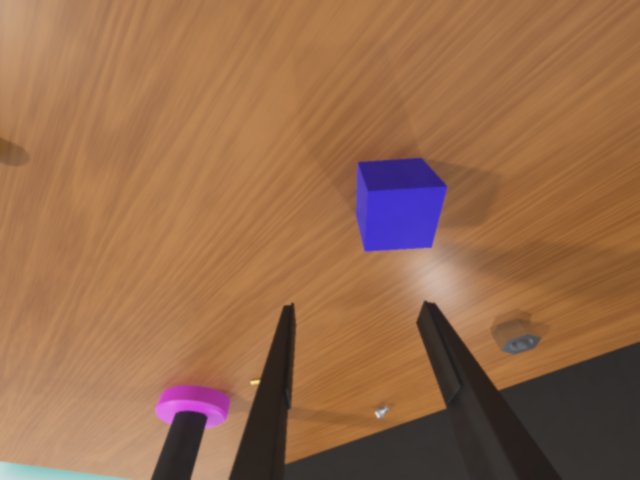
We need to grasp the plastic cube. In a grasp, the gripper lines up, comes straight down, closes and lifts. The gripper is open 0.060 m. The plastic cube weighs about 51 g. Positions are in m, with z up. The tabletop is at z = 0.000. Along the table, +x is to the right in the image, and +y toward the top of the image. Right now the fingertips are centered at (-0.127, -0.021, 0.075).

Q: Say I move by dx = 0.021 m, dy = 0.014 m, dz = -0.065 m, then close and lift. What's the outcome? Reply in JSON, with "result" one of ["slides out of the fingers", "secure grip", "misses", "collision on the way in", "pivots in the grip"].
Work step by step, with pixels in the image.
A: Open fingertips: (332, 216) and (425, 215)
Their height above the table: 0.010 m
Way in: clear.
The fingers overlap it by 0.028 m from their tips.
Width at the pads: 0.038 m
Once gripped, the pads press on it head-on.
Weight: about 51 g
Center of mass: (393, 203), 0.015 m horizontally from the middle of where it's gripped
The pads can hold that.
Answer: {"result": "secure grip"}

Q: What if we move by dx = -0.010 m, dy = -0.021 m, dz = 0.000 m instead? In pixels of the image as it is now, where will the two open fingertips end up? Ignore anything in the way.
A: (278, 338) and (391, 336)

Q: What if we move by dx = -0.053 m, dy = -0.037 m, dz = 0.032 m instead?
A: (182, 423) and (310, 420)
